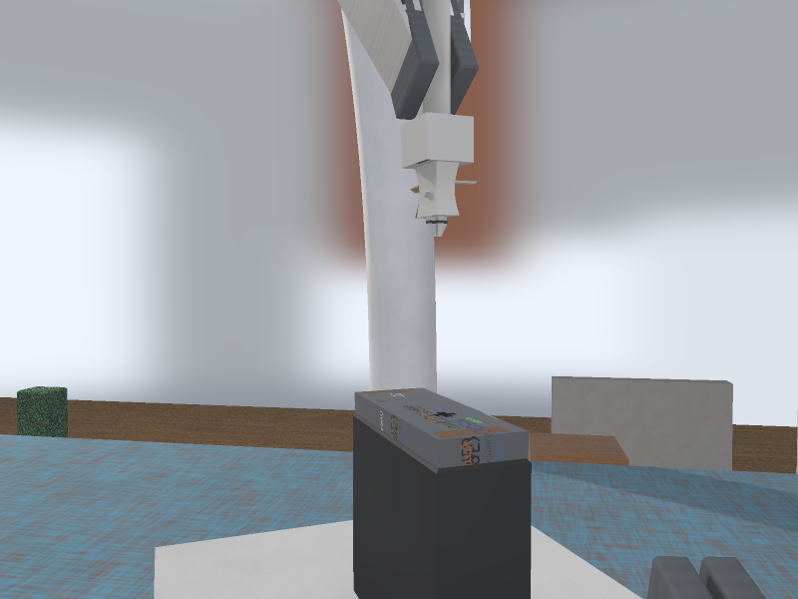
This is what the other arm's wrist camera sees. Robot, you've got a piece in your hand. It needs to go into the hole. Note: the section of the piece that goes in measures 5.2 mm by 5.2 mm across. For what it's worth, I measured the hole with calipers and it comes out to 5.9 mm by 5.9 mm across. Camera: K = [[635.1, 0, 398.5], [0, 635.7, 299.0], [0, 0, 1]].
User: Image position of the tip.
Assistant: [436, 236]

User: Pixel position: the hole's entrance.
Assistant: [445, 414]

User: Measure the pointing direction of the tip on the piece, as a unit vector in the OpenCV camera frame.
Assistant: [0.01, 1.00, 0.06]

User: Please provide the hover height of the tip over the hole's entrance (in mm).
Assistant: 45.3

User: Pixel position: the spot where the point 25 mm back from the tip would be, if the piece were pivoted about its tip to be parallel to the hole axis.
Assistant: [436, 138]

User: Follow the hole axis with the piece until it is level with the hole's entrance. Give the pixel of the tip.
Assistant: [436, 412]

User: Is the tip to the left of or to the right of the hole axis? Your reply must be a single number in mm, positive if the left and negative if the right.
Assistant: +2.2

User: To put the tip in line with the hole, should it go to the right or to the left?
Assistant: Right

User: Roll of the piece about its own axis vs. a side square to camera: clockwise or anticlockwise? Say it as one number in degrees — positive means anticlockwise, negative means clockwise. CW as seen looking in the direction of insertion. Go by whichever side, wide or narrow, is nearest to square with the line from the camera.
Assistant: +26

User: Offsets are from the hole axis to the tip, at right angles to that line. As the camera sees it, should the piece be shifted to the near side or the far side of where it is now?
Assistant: the near side

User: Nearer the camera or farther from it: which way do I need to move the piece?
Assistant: Nearer the camera.

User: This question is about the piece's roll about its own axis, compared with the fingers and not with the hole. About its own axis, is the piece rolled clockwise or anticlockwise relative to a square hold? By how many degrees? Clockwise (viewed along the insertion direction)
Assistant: 3 degrees anticlockwise
